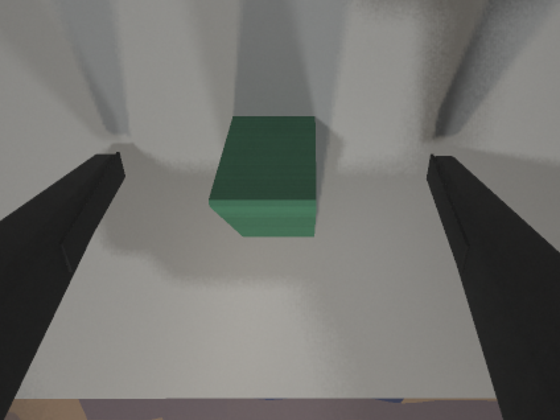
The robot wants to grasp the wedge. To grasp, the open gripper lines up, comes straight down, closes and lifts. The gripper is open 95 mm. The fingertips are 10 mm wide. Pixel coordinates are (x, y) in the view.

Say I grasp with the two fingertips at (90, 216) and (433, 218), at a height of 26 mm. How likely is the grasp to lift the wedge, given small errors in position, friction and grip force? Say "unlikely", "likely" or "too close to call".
likely
